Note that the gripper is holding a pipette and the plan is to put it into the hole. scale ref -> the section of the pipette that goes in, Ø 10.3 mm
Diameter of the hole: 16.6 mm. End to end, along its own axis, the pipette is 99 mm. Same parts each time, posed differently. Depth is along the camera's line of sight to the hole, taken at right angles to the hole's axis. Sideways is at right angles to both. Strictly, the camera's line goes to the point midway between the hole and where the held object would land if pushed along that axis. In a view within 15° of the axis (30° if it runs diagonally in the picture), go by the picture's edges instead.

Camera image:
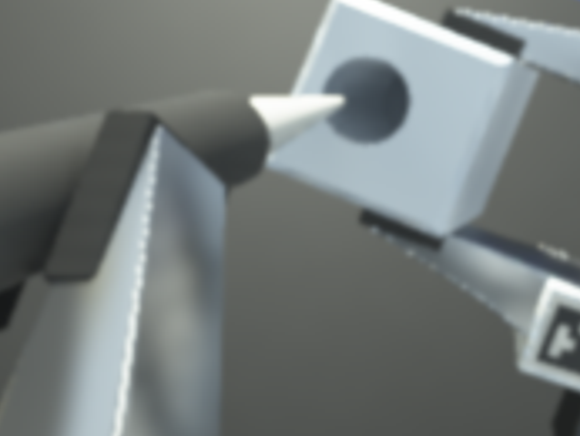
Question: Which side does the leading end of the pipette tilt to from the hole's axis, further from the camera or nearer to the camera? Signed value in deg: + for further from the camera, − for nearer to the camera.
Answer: -2.3
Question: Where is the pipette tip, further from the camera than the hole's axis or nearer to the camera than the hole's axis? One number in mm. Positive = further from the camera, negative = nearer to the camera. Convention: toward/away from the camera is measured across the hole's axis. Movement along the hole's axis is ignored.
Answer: 4.3
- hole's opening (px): (365, 100)

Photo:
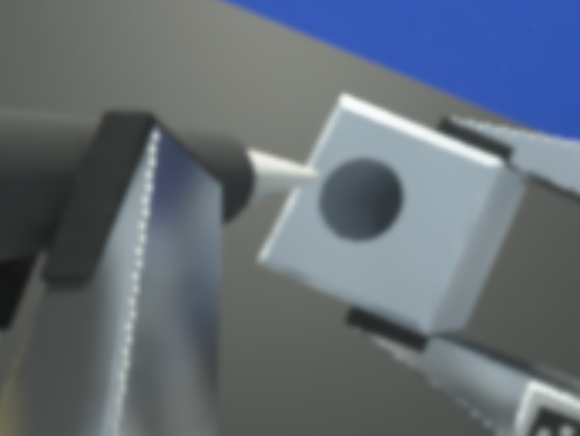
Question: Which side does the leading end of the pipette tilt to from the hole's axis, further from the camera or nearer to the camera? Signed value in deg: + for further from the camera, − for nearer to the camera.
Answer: 3.4
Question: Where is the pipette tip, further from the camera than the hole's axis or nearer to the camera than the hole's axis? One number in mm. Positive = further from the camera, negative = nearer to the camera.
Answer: 6.1
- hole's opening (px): (361, 199)

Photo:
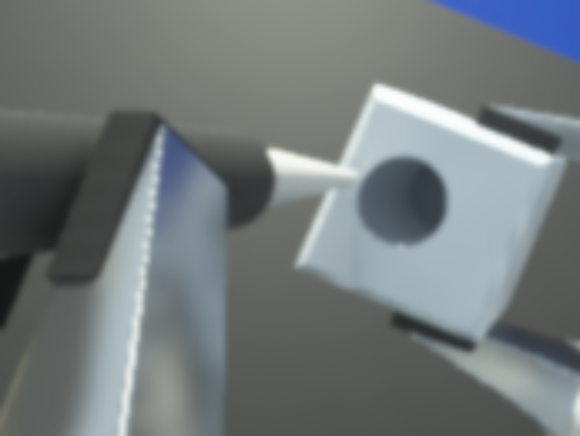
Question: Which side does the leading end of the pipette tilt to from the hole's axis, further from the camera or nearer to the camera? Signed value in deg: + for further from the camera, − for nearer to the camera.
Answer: -6.8
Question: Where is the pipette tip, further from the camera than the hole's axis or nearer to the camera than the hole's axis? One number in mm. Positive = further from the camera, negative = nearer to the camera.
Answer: 8.5
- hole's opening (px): (402, 201)

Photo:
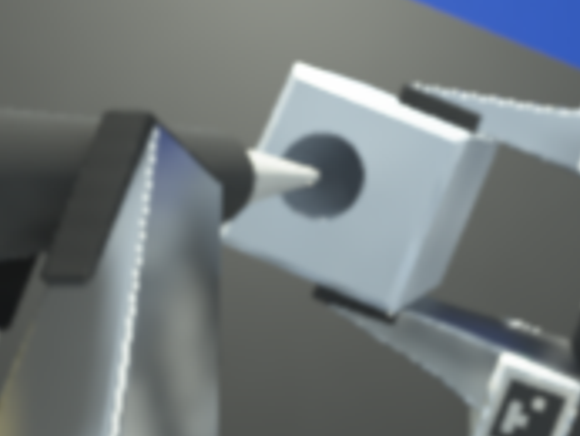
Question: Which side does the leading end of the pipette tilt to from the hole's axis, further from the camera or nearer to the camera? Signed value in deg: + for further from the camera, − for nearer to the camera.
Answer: 0.0
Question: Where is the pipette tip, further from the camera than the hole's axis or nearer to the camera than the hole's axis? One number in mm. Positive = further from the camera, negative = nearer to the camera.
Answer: 0.0
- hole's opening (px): (320, 176)

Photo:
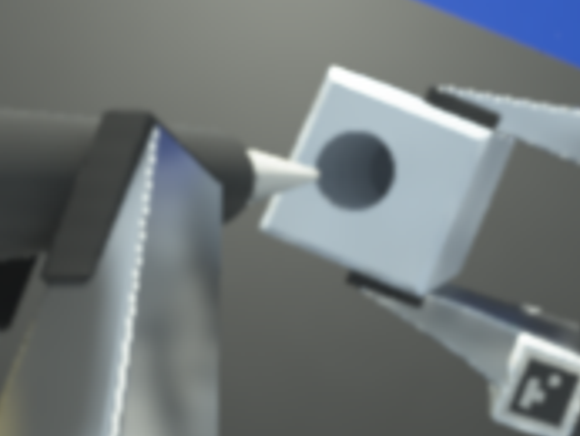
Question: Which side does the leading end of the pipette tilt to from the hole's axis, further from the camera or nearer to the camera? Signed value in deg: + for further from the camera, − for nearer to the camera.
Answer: 0.0
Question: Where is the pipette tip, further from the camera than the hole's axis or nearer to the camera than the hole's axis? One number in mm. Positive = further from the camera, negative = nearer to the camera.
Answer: 2.1
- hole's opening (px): (354, 170)

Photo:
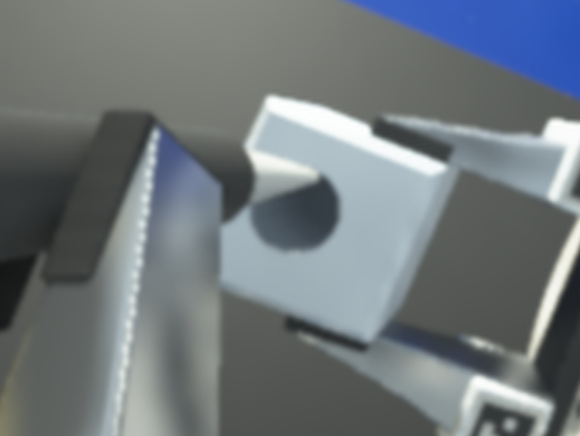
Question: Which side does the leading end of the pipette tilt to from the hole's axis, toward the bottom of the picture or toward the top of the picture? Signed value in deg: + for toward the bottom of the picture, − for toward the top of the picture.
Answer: 1.3
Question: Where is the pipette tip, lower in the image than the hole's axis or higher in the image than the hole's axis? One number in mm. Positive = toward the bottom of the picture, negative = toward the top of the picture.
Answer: -6.5
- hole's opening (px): (295, 210)
